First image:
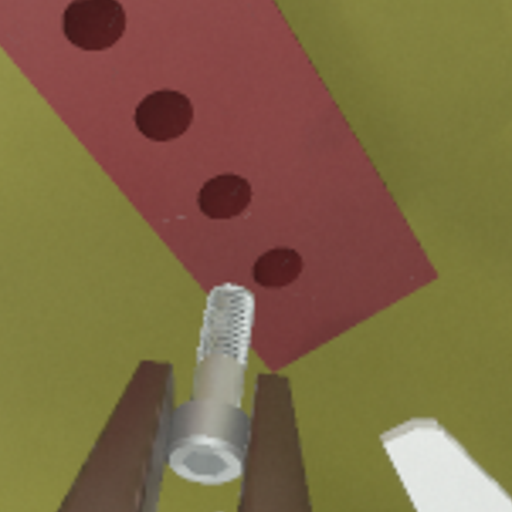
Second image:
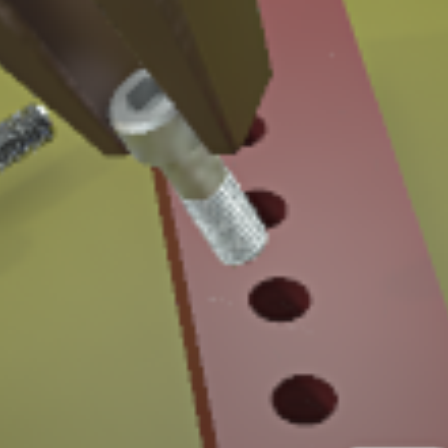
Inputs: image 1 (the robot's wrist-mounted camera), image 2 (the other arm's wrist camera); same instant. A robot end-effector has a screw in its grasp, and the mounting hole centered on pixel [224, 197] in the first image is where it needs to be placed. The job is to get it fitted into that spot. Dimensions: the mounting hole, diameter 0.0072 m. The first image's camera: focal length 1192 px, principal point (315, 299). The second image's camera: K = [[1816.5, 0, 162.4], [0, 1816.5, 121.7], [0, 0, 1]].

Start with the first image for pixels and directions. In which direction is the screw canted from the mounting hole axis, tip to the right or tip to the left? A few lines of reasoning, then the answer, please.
Tip at (231, 298)
20 mm back along its center line: (210, 432)
If it were straight, that would be at (272, 409)
The difference has a component of 67.3 px to the left
At about 8.92 px/mm, that's 67.3 / 8.92 = 7.5 mm
Its back end leans asin(7.5 / 20) = 22° that way, so its tip points to the right
Final answer: Right

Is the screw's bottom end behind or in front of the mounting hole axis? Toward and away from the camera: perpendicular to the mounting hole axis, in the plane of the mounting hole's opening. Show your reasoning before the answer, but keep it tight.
The first image: tip at (231, 298), mounting hole at (224, 197)
The second image: tip at (242, 245), mounting hole at (279, 299)
Let g be the gap along the axis, d the offset away from the first image's camera, and s the offset to the right in the first image
s ≈ -3.8 mm
In the first image it looks 12.0 mm out along the axis: 0.6 g + 0.8 d + 0.02 s = 12.0
In the second image it looks 5.7 mm out along the axis: 0.69 g - 0.72 d - 0.04 s = 5.7
Solving: g = 13.3 mm, d = 5.1 mm
Final answer: Behind

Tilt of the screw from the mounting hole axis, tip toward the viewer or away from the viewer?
Toward
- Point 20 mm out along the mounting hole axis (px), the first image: (262, 292)
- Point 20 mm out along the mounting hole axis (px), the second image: (280, 169)
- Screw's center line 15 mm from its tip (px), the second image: (185, 154)
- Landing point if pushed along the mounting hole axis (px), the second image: (243, 330)
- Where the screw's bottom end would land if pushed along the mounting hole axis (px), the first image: (208, 235)
